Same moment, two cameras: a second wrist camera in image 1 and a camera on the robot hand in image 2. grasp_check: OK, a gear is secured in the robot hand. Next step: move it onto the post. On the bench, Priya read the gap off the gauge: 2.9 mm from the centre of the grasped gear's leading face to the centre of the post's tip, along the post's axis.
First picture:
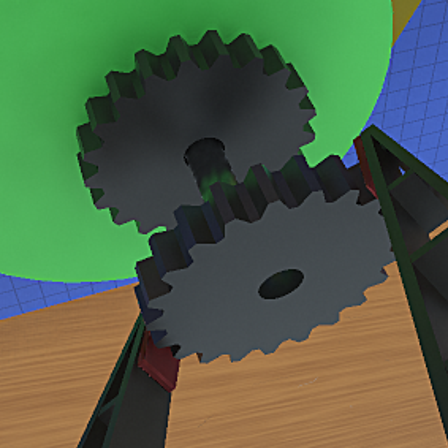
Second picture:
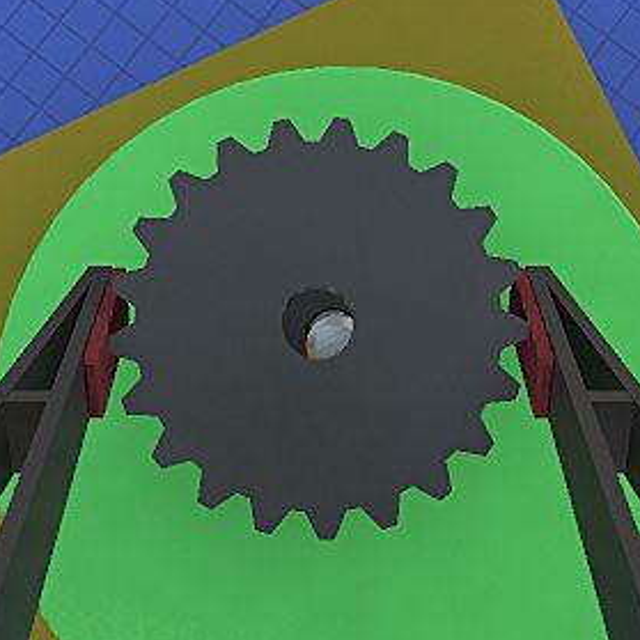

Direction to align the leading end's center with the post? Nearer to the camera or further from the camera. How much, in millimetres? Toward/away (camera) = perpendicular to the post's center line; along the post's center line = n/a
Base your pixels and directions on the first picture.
Nearer, 1.6 mm
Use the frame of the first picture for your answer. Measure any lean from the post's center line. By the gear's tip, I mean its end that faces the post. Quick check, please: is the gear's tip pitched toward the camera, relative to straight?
Yes
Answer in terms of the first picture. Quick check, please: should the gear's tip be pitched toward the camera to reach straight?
No
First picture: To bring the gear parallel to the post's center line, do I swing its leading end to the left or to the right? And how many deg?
0°
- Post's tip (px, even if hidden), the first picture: (241, 239)
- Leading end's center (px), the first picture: (264, 249)
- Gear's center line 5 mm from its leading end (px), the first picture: (274, 270)
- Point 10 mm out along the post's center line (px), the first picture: (259, 281)
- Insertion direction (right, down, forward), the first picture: [-0.34, -0.66, 0.67]
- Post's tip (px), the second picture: (336, 345)
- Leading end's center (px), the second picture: (317, 324)
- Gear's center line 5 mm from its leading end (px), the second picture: (318, 322)
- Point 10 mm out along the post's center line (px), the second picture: (337, 350)
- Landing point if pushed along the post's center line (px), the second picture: (317, 323)
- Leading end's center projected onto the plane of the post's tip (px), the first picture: (259, 237)
